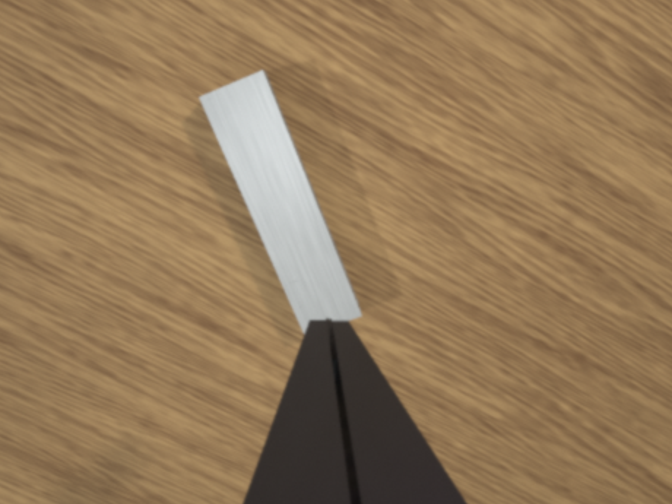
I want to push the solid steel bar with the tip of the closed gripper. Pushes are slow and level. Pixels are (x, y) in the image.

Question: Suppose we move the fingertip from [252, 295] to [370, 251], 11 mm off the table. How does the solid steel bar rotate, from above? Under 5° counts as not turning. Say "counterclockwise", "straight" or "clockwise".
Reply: counterclockwise
